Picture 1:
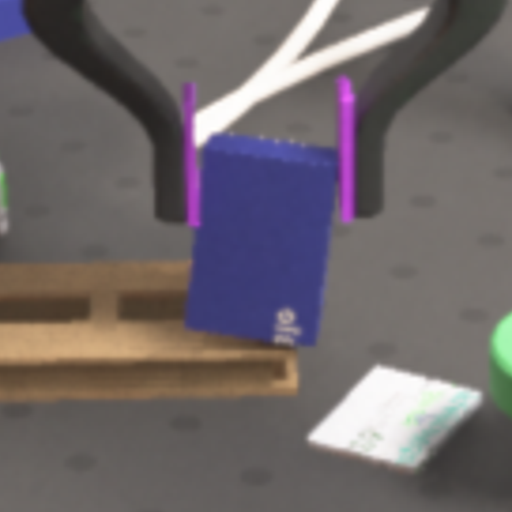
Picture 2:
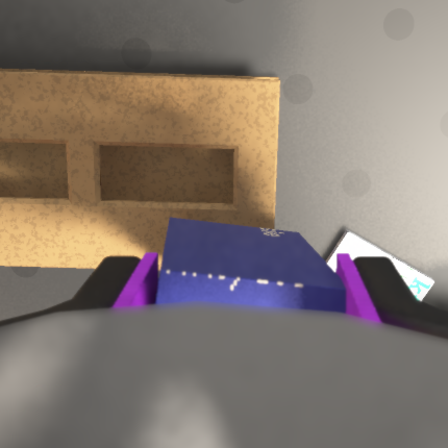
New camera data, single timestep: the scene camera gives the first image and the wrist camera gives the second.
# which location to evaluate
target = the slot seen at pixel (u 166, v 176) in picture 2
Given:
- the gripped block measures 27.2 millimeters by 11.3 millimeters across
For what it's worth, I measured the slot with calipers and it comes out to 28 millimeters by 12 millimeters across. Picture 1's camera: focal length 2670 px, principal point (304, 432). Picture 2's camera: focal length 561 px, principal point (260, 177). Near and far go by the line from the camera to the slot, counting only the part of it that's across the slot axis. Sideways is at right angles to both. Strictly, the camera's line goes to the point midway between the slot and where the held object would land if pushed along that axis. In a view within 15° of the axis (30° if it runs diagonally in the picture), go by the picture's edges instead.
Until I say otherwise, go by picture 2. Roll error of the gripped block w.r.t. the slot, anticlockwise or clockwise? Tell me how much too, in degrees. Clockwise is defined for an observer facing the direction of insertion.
7° clockwise

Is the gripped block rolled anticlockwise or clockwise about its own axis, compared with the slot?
Clockwise

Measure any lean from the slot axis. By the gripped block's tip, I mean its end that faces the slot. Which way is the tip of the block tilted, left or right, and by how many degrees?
Left, 4 degrees

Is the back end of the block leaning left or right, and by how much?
Right, 4°

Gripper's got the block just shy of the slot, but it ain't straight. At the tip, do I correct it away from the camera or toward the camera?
Toward

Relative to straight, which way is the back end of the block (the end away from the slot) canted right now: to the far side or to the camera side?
Camera side

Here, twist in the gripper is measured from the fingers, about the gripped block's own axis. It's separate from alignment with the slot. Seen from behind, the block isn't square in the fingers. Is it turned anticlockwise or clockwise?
clockwise

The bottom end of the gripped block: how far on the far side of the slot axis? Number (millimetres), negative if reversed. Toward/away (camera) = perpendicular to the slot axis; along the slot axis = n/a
+10

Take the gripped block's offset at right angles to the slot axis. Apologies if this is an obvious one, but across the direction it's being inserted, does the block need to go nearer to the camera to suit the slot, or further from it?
nearer

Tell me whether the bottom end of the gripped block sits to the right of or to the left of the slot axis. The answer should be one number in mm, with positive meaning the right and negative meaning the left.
+18

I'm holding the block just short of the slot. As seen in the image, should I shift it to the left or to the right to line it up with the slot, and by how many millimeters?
To the left, 18 mm
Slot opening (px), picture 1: (187, 304)
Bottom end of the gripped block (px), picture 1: (252, 328)
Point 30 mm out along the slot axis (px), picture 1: (182, 177)
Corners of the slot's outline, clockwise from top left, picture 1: (122, 292), (252, 289), (252, 317), (120, 319)
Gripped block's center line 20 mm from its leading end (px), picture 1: (262, 238)
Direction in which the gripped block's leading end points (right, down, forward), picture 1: [-0.11, 0.91, 0.41]
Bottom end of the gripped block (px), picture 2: (231, 250)
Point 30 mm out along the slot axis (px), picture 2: (134, 220)
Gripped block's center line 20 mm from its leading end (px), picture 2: (240, 278)
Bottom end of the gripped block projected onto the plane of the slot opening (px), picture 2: (232, 246)
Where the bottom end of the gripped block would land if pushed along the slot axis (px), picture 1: (253, 338)

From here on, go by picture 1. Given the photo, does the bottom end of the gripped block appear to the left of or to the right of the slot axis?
Right

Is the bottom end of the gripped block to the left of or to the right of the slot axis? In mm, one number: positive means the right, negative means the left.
+14

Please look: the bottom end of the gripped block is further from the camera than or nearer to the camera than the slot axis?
Nearer

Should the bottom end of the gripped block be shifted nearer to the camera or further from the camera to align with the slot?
Further
